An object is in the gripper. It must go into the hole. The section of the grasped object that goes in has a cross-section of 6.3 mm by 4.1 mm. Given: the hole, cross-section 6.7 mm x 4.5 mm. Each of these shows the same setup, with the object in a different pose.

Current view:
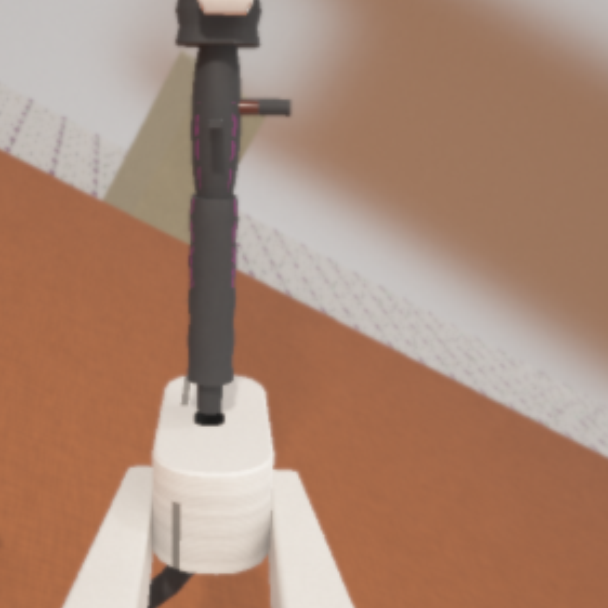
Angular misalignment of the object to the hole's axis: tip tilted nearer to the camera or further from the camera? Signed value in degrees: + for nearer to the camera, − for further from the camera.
0

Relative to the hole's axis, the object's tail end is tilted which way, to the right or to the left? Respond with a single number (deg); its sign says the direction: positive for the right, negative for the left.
0
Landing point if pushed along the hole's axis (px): (209, 418)
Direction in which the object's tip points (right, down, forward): [-0.02, 0.96, 0.28]

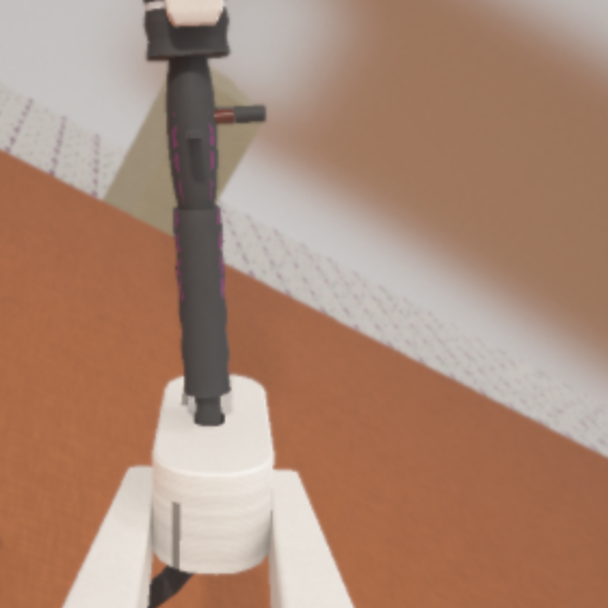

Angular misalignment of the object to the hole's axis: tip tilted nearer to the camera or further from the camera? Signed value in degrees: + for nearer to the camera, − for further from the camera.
1

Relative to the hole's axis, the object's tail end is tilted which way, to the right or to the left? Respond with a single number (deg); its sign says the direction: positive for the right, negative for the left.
-4
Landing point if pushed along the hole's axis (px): (208, 421)
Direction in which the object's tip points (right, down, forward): [0.05, 0.96, 0.26]

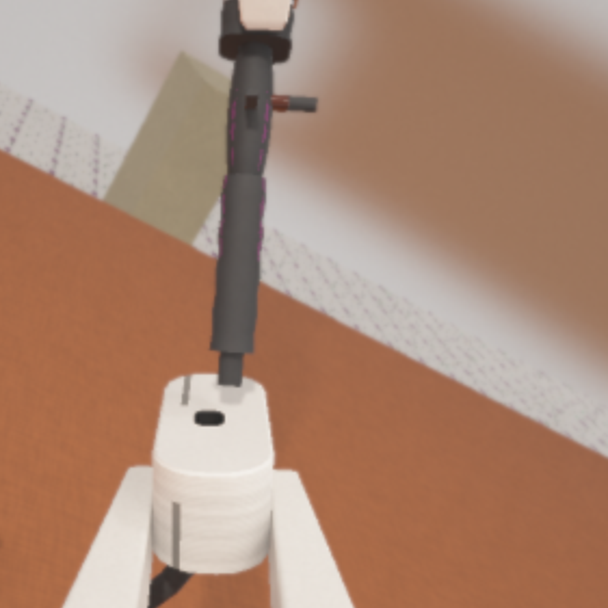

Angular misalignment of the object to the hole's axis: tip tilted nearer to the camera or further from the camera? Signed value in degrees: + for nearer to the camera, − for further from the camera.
16

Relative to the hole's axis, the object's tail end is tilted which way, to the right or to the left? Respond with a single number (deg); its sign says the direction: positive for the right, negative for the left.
3
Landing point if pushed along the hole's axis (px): (228, 411)
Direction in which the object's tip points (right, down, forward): [-0.08, 1.00, 0.01]

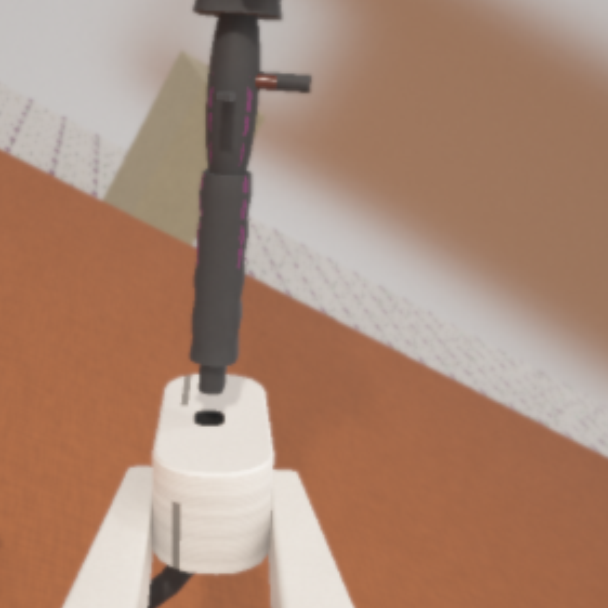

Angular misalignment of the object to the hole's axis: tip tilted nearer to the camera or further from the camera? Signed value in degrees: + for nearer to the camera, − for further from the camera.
-2

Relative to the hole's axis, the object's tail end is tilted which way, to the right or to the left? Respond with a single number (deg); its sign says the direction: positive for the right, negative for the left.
3
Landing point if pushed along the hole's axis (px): (211, 421)
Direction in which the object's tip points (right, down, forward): [-0.07, 0.95, 0.31]

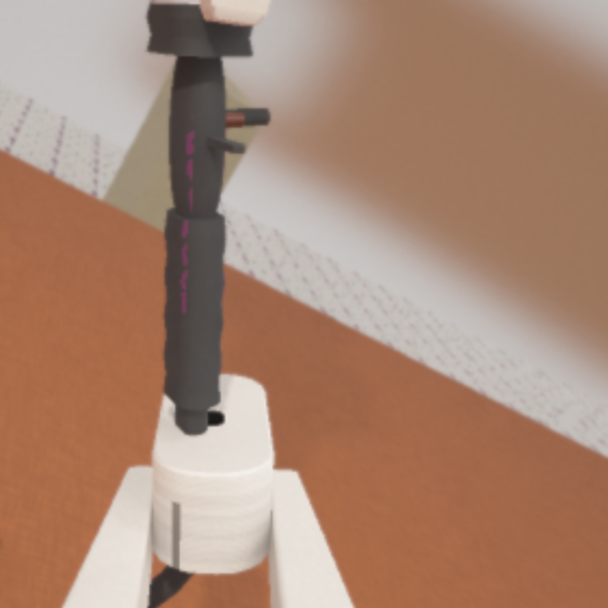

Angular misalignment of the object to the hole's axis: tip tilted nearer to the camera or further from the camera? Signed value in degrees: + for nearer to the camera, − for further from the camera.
-5

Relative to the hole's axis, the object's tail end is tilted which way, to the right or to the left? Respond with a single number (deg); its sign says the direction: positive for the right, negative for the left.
0
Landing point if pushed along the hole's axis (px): (190, 429)
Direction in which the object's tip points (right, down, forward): [-0.03, 0.93, 0.37]

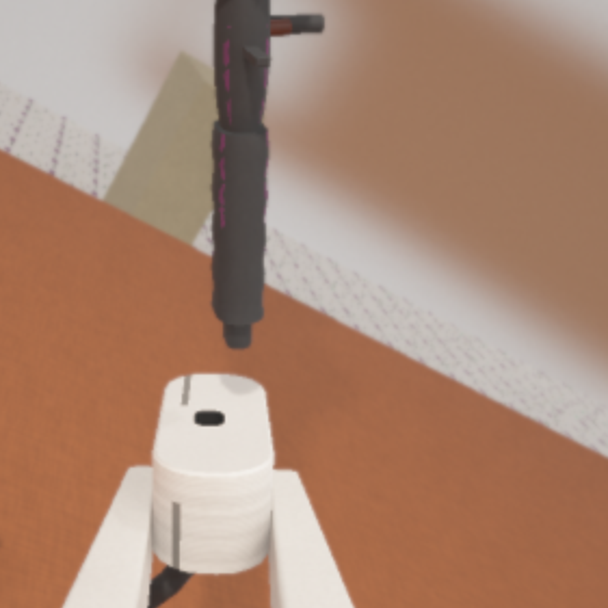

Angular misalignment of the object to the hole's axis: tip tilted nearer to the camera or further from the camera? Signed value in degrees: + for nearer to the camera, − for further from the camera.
-13

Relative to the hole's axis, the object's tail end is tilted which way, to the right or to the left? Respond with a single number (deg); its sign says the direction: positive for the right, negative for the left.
-1
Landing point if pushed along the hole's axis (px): (234, 418)
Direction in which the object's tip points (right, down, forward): [0.00, 0.87, 0.49]

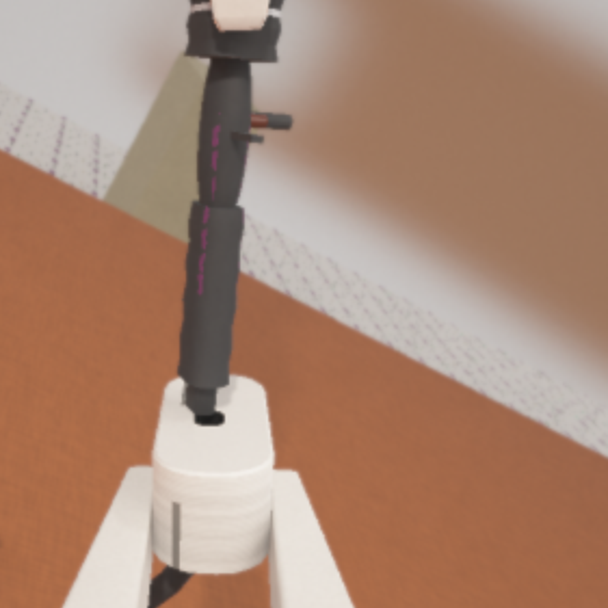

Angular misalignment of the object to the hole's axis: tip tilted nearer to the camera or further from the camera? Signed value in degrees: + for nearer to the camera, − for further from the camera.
0

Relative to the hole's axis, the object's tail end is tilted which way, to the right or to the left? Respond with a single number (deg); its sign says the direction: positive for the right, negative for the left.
4
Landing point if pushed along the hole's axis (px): (200, 410)
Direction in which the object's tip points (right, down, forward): [-0.08, 0.96, 0.28]

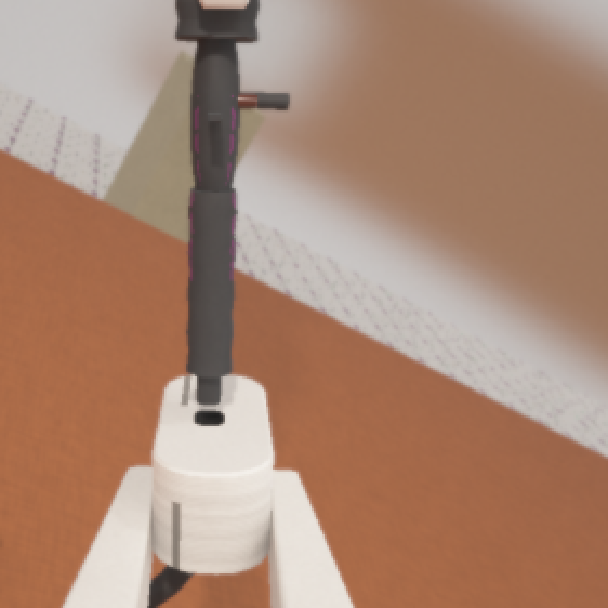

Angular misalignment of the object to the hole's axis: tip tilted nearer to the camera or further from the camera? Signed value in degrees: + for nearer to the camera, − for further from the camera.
0

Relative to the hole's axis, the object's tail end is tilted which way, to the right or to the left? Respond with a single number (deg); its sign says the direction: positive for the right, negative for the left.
0
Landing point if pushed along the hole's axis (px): (208, 414)
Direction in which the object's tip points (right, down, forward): [-0.02, 0.96, 0.28]
